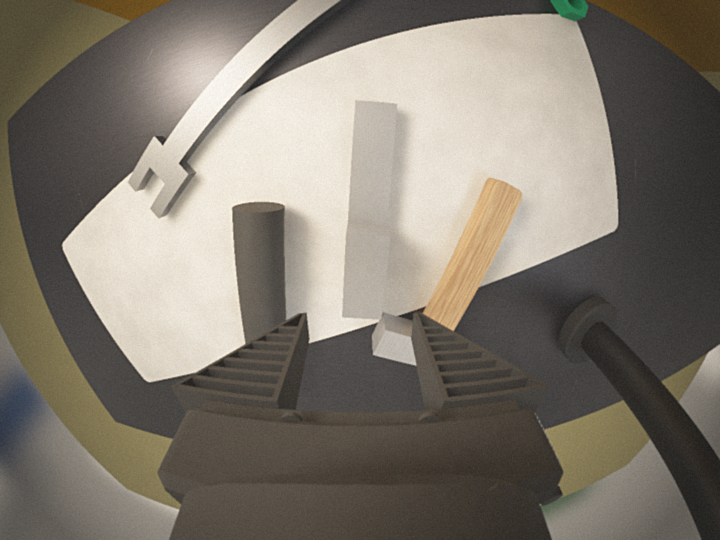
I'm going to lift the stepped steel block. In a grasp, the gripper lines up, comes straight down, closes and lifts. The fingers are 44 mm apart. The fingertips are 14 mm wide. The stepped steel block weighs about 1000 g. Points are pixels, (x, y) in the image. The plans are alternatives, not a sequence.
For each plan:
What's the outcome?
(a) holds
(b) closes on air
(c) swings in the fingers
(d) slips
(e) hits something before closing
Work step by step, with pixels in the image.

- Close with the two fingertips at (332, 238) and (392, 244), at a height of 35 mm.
Way in: clear.
The fingers overlap it by 9 mm from their tips.
Width at the pads: 31 mm
Once gripped, the pads press on it head-on.
Weight: about 1000 g
Center of mass: (366, 235), 1 mm horizontally from the middle of where it's gripped
The pads can hold that.
Answer: a

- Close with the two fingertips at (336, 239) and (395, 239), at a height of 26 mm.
Way in: clear.
The fingers overlap it by 17 mm from their tips.
Width at the pads: 31 mm
Once gripped, the pads press on it head-on.
Weight: about 1000 g
Center of mass: (366, 235), 0 mm horizontally from the middle of where it's gripped
The pads can hold that.
Answer: a

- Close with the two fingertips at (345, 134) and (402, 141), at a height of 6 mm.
Way in: clear.
The fingers overlap it by 8 mm from their tips.
Width at the pads: 30 mm
Once gripped, the pads press on it head-on.
Weight: about 1000 g
Center of mass: (366, 235), 76 mm horizontally from the middle of where it's gripped
That's more twist than the pads can resist.
Answer: c

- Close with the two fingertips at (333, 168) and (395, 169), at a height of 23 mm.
Way in: clear.
Between the pads: nothing. They close 8 mm short of it.
Answer: b

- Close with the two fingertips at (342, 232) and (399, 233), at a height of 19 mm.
Way in: clear.
The fingers overlap it by 24 mm from their tips.
Width at the pads: 30 mm
Once gripped, the pads press on it head-on.
Weight: about 1000 g
Center of mass: (366, 235), 5 mm horizontally from the middle of where it's gripped
The pads can hold that.
Answer: a
